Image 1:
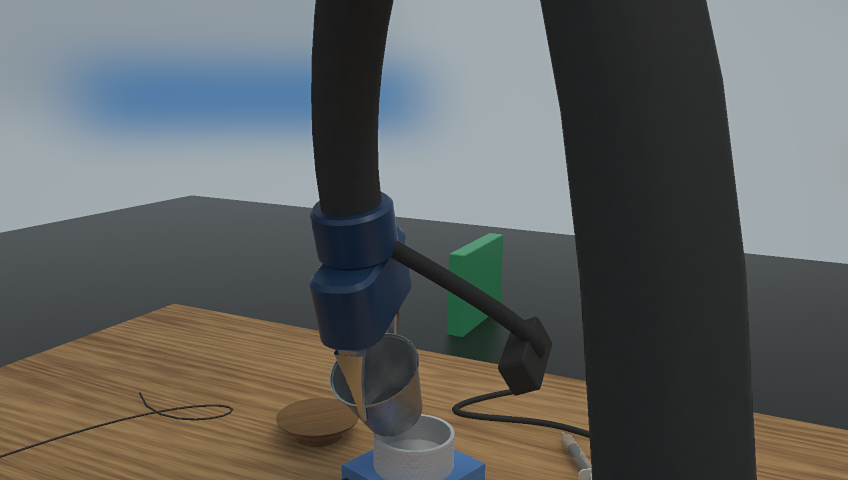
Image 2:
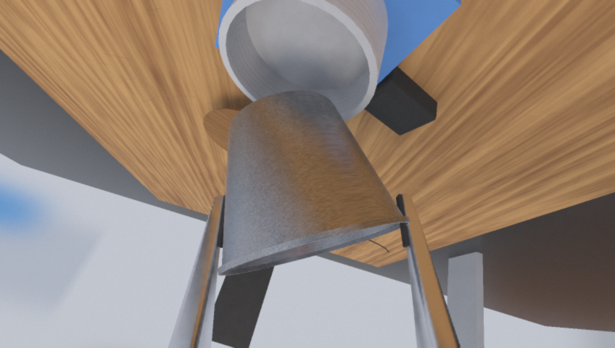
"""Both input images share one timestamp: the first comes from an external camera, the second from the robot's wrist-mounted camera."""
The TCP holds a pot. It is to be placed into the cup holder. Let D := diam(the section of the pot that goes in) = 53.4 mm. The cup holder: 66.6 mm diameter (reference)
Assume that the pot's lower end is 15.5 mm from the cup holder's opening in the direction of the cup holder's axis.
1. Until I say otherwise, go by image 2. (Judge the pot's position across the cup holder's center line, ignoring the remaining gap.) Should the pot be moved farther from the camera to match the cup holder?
No
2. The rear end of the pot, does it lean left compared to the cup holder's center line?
no
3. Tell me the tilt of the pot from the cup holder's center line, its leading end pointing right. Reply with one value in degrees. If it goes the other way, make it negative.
-31
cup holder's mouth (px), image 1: (414, 431)
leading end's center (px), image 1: (394, 411)
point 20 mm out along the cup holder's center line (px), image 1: (414, 411)
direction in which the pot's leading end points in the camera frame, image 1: [0.26, 0.75, 0.61]
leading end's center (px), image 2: (283, 125)
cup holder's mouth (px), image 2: (296, 73)
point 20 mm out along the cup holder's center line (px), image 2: (282, 106)
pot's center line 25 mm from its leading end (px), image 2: (295, 171)
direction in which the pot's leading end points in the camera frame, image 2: [-0.25, -0.91, 0.33]
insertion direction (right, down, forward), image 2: [0.26, -0.86, 0.44]
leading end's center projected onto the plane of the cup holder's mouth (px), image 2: (292, 102)
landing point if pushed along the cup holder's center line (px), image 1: (394, 427)
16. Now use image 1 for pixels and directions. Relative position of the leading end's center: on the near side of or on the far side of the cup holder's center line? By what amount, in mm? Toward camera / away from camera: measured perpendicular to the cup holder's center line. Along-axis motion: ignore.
9 mm to the far side
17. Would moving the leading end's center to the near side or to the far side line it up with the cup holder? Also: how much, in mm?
9 mm to the near side
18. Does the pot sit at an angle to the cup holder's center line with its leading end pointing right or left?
right
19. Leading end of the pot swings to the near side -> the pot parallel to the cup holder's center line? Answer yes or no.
yes
